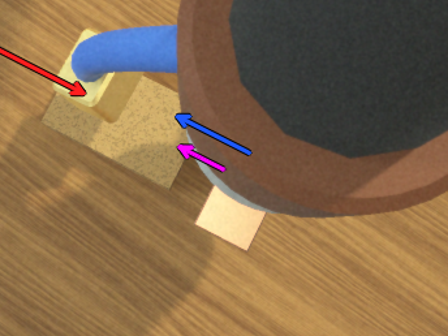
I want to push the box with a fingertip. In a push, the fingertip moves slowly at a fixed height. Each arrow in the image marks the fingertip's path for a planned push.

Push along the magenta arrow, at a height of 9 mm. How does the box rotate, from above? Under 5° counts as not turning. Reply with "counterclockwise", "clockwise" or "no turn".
no turn

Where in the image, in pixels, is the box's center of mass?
[127, 119]

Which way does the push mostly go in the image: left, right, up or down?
left

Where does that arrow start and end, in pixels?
From [223, 169] to [180, 147]
